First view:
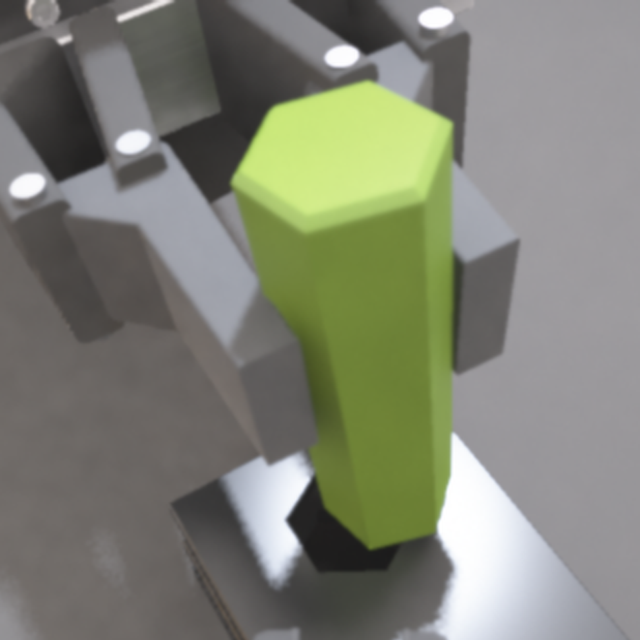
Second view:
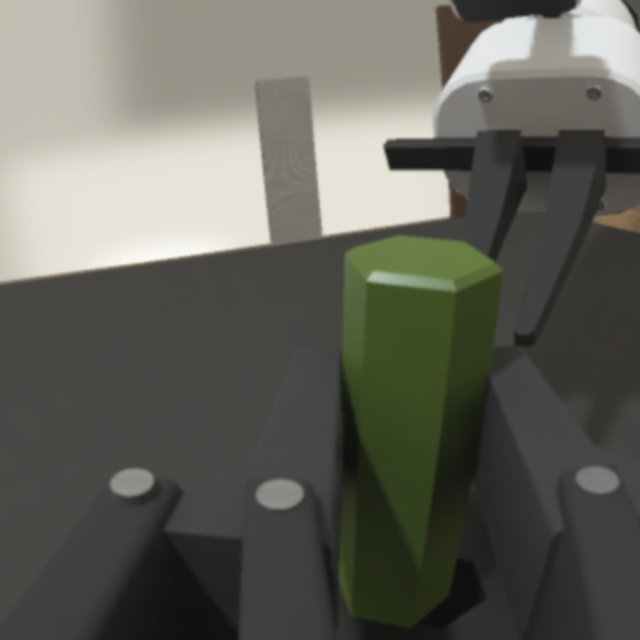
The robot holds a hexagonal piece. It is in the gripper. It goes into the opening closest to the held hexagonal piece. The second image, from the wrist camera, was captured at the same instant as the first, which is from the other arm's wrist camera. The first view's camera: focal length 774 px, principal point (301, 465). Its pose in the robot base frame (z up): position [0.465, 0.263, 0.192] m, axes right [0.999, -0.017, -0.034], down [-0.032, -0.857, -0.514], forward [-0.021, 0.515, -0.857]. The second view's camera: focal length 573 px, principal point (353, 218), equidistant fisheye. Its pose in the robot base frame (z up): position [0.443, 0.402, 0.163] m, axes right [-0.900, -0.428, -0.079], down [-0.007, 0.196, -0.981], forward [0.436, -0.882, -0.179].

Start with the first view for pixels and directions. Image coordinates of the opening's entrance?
(350, 518)

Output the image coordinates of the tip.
(389, 494)

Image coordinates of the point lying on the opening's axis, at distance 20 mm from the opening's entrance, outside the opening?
(352, 458)

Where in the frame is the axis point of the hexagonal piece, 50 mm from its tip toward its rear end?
(360, 290)

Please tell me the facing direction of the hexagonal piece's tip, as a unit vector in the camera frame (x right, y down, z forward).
[0.16, 0.52, 0.84]

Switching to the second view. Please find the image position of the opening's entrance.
(431, 587)

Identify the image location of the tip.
(391, 588)

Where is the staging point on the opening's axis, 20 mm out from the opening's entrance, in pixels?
(430, 516)

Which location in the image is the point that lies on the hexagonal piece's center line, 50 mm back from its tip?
(413, 380)

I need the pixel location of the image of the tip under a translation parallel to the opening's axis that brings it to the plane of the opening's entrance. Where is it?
(392, 592)

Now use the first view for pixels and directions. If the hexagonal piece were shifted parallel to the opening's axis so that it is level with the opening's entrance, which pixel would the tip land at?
(388, 497)

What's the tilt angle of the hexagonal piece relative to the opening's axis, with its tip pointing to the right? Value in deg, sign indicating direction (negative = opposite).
8

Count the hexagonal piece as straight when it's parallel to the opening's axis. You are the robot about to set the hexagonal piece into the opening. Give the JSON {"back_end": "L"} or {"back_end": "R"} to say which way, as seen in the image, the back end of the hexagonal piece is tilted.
{"back_end": "L"}

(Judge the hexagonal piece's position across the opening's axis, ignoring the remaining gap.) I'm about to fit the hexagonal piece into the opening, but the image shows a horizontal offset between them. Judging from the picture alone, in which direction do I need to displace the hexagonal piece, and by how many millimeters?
Left, 6.4 mm.

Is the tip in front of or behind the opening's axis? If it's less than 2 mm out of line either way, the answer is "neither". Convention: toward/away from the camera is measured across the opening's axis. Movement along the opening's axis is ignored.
behind

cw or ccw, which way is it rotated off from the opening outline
ccw

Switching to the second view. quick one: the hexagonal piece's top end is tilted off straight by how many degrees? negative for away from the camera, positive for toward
+4°

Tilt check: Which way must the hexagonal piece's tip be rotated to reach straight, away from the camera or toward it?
The tip must be rotated 4° toward the camera.

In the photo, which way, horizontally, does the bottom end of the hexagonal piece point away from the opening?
Left

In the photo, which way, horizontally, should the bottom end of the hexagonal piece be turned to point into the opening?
Right
